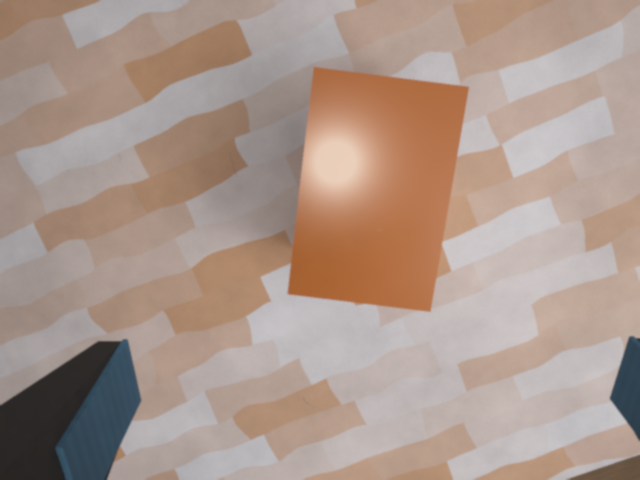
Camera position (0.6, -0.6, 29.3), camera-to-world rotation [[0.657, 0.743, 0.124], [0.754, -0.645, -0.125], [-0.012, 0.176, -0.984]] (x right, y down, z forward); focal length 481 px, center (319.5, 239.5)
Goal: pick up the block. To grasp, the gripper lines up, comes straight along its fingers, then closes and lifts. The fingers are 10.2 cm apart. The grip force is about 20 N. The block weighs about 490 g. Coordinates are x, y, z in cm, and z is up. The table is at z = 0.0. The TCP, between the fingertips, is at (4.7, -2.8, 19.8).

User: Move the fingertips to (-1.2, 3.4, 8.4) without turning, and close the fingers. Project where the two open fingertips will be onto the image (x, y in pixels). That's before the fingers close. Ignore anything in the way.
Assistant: (246, 55) and (494, 52)

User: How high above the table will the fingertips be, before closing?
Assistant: 8.4 cm

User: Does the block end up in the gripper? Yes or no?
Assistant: No

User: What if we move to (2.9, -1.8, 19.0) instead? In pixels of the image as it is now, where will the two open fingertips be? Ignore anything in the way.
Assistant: (120, 270) and (585, 266)

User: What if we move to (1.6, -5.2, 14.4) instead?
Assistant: (77, 273) and (396, 270)

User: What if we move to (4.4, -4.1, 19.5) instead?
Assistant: (90, 391) and (553, 389)
